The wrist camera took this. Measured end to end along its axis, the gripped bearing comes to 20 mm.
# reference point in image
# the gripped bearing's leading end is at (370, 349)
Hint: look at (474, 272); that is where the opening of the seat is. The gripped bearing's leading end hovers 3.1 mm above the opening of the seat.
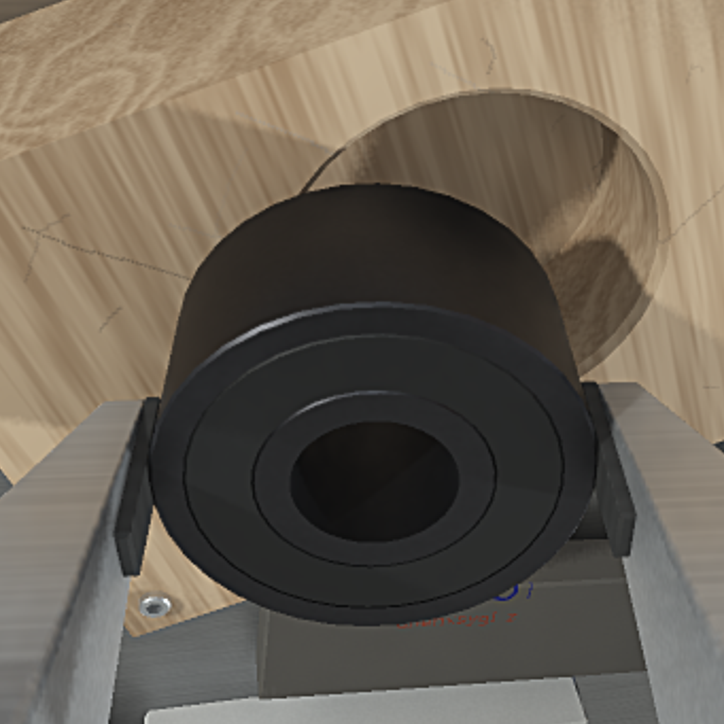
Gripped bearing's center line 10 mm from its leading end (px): (372, 412)
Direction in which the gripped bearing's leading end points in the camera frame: [-0.03, -0.54, 0.84]
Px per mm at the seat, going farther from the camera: 7.3
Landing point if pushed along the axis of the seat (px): (366, 331)
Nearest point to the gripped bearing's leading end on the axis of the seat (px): (481, 289)

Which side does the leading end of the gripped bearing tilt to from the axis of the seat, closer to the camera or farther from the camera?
Farther

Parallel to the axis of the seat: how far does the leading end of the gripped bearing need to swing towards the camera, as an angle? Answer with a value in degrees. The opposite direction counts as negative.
3

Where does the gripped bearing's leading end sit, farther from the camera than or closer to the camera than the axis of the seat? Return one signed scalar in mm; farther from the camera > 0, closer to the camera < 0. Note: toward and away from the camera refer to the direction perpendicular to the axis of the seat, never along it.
4

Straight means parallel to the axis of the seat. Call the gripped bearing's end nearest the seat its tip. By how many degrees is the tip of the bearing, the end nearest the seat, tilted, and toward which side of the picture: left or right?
6° to the right

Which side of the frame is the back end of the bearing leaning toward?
Left

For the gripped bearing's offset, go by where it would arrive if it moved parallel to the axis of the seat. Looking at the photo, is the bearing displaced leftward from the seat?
Yes

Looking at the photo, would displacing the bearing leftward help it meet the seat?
No
